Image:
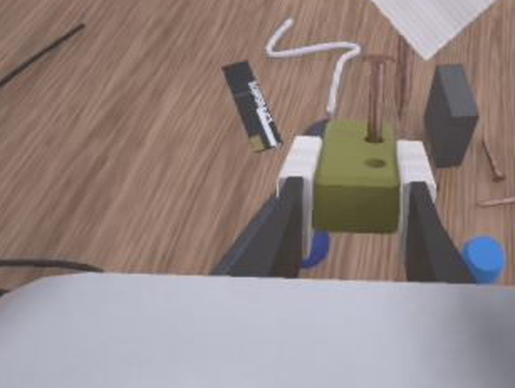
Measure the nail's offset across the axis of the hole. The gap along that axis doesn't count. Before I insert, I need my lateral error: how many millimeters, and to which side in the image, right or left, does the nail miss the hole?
7 mm, right
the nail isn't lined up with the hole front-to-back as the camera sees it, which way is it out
back, away from the camera
